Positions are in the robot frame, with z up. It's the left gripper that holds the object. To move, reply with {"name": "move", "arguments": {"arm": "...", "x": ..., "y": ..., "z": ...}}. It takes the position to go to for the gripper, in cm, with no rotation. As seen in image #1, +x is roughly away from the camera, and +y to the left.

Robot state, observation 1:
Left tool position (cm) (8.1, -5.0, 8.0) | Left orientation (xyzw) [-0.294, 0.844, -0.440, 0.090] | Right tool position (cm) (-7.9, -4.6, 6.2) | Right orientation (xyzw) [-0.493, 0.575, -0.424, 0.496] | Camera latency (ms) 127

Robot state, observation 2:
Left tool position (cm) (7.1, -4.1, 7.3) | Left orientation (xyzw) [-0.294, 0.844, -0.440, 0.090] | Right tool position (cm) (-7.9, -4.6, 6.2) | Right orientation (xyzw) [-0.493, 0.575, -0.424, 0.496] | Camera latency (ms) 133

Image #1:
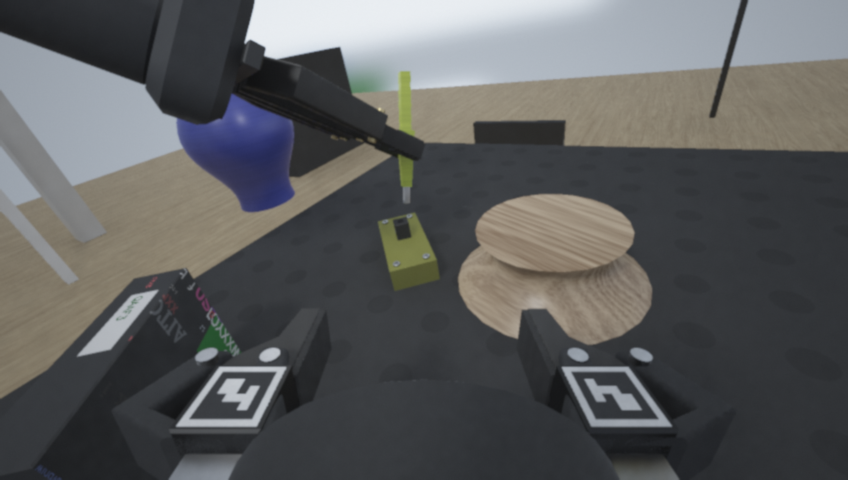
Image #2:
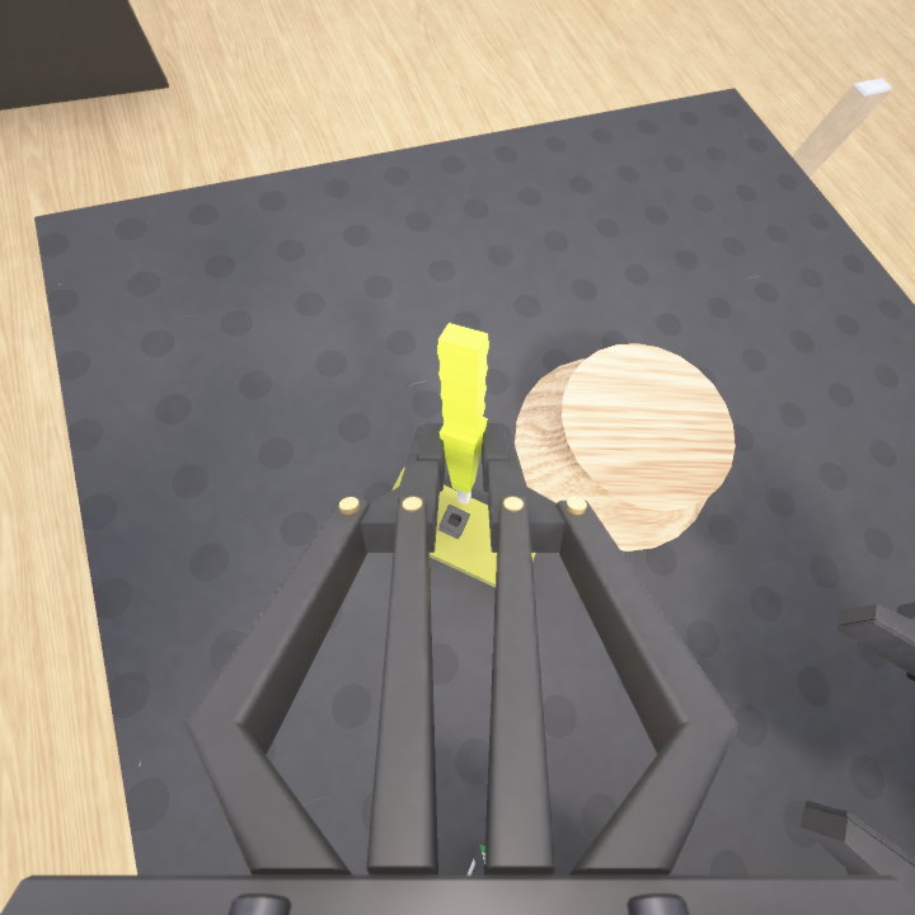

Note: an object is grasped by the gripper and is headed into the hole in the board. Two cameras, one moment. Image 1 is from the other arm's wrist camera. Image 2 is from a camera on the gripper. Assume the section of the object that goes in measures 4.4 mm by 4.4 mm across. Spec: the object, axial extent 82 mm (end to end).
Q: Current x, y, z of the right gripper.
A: (-7.9, -4.6, 6.2)
